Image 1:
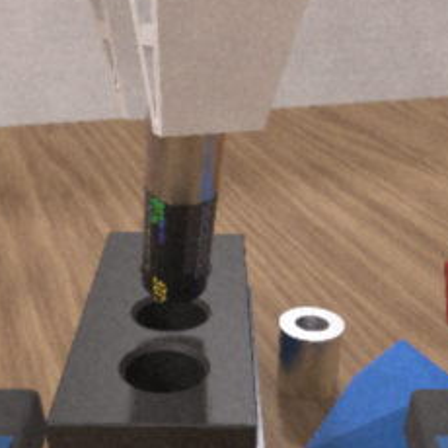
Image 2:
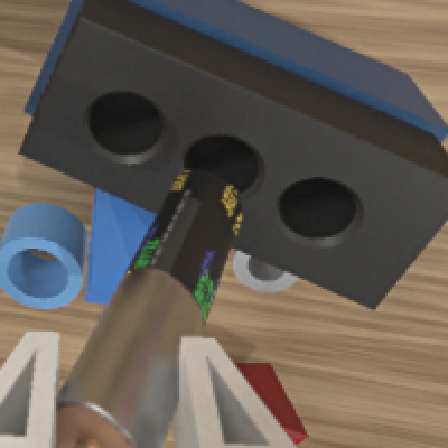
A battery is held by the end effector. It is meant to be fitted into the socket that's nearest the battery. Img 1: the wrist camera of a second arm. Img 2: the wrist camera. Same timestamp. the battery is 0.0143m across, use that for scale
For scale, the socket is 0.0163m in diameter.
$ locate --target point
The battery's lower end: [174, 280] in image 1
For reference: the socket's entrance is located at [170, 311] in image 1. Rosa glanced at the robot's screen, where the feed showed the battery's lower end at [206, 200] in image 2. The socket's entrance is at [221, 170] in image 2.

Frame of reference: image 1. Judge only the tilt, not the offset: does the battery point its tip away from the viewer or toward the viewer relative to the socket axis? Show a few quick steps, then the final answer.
If it were straight, the battery would be seen about 63° from end-on
It's seen about 44° from end-on
Its back end leans 63 - 44 = 19° toward the viewer, so its tip points away from the viewer
=> Away

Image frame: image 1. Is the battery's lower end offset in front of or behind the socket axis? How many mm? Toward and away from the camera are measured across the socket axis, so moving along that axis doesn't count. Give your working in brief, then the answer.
Image 1: tip at [174, 280], socket at [170, 311]
Image 2: tip at [206, 200], socket at [221, 170]
Let g be the gap along the axis, d the offset away from image 1's camera, and s the offset to the right in image 1
s ≈ 0.9 mm
In image 1 it looks 6.7 mm out along the axis: 0.88 g + 0.48 d = 6.7
In image 2 it looks -3.6 mm across the axis (right is positive): 0.88 d - 0.48 s = -3.6
Solving: g = 9.6 mm, d = -3.6 mm
=> In front, 3.6 mm

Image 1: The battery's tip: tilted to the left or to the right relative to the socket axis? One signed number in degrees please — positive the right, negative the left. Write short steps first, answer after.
Tip at [174, 280]
30 mm back along its center line: [183, 168]
If it were straight, that would be at [172, 144]
The difference has a component of 10.3 px to the right
At about 5.23 px/mm, that's 10.3 / 5.23 = 2.0 mm
Its back end leans asin(2.0 / 30) = 4° that way, so its tip points to the left
=> -4
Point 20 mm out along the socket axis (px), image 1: [169, 230]
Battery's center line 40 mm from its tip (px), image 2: [127, 380]
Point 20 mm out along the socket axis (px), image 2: [230, 245]
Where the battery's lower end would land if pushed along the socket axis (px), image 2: [204, 167]
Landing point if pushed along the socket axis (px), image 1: [175, 319]

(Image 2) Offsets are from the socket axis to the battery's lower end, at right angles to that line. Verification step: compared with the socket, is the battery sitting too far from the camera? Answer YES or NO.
NO

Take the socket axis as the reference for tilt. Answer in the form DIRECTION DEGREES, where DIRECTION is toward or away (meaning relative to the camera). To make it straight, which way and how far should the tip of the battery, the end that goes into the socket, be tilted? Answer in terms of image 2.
toward 6

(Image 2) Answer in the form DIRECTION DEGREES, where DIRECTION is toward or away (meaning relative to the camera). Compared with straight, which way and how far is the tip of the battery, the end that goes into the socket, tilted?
away 6
